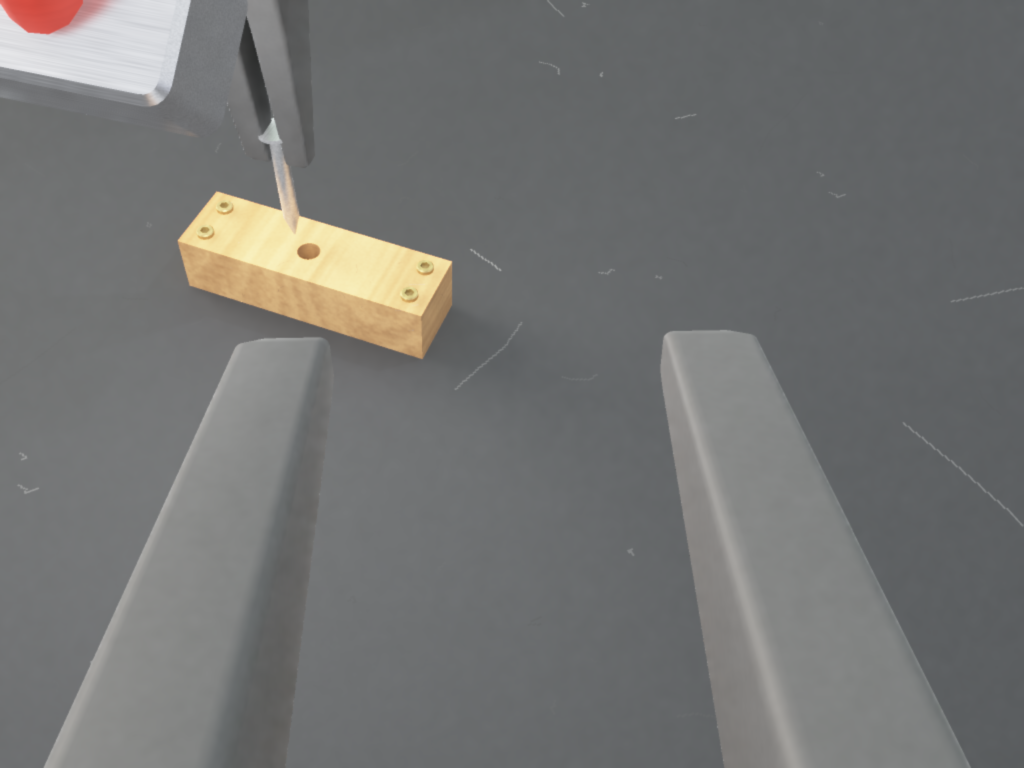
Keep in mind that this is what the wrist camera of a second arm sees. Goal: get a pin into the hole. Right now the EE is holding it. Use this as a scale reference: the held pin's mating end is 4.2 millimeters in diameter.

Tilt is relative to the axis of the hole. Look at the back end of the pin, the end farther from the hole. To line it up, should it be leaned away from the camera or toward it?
Toward it
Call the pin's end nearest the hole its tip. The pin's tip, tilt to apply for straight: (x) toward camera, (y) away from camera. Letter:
y
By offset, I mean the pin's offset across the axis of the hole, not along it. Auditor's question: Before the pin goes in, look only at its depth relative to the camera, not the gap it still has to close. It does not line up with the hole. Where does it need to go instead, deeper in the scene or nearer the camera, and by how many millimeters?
Nearer the camera, 5.5 mm
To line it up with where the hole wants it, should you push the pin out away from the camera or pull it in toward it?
Pull in
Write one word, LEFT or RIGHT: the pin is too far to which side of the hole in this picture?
LEFT
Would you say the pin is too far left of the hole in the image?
Yes
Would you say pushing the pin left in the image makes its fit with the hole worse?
Yes
